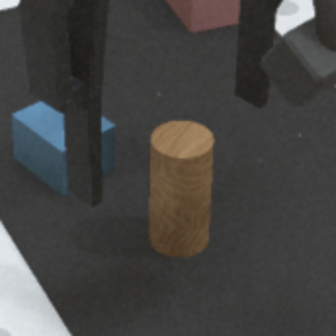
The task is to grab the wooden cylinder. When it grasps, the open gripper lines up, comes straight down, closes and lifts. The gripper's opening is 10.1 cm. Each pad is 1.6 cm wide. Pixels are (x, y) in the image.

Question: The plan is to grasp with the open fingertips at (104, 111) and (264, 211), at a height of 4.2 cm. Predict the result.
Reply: It's held firmly, and lifts cleanly.
